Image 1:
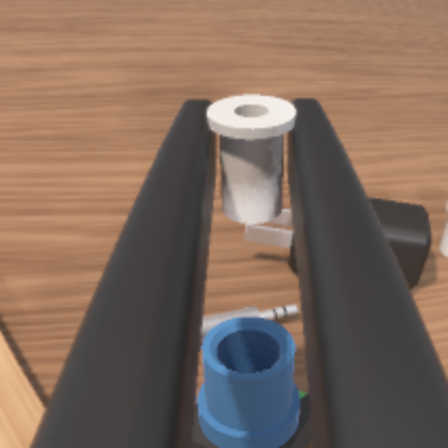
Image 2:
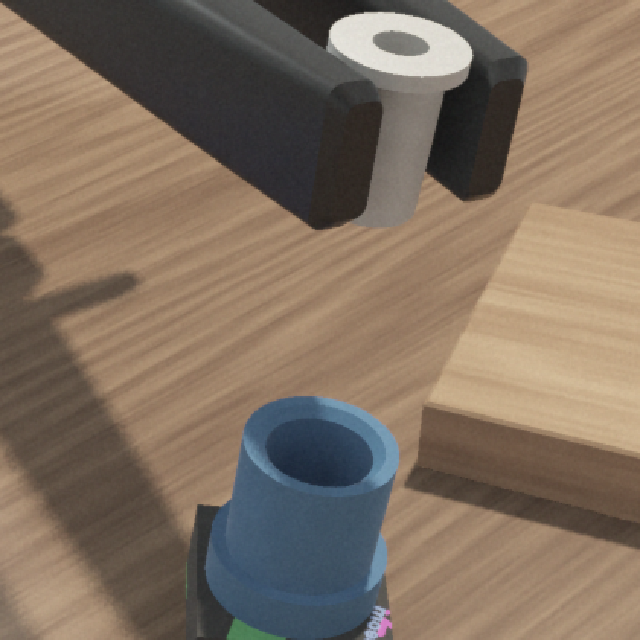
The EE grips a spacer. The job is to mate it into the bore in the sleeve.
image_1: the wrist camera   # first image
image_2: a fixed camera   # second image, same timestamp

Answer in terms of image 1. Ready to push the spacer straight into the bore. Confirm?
Yes. It's lined up and straight, so slide it straight in.
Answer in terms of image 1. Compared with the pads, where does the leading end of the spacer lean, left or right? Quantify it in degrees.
0°
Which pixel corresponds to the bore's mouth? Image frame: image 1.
x=248, y=346
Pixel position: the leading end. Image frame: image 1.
x=252, y=207
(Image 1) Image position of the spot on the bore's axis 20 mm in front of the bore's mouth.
x=248, y=277
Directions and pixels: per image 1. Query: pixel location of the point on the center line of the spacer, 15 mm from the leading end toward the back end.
x=251, y=137
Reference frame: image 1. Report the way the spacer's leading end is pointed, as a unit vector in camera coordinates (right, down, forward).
[0.02, 0.91, 0.42]
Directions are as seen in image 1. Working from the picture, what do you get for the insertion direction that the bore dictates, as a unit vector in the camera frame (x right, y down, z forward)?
[0.02, 0.91, 0.42]
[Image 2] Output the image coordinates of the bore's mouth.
x=321, y=444
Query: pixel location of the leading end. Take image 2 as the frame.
x=366, y=201
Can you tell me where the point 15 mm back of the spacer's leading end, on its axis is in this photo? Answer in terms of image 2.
x=391, y=86
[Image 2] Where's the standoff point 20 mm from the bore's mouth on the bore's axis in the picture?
x=348, y=323
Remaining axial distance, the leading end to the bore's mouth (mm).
37.6 mm
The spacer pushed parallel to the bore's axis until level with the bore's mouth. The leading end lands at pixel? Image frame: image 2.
x=313, y=443
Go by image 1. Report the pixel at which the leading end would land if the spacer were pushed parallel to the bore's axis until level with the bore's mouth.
x=252, y=348
